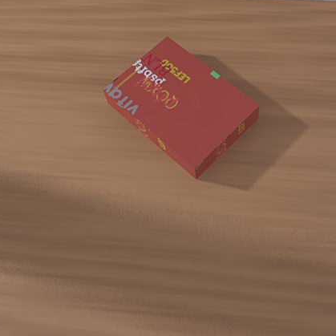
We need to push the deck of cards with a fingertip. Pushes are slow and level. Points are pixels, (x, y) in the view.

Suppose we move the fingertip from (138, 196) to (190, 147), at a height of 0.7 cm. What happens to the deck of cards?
It slides, and turns counterclockwise by about 15° (seen from above).
